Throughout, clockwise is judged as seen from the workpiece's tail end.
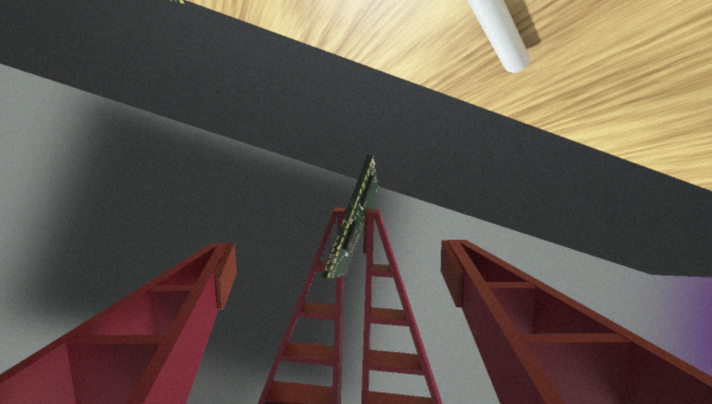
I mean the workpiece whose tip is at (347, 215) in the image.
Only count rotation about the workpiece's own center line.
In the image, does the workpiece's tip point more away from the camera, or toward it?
Toward
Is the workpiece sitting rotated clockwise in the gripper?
No
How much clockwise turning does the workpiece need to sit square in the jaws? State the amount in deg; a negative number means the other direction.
+17.7
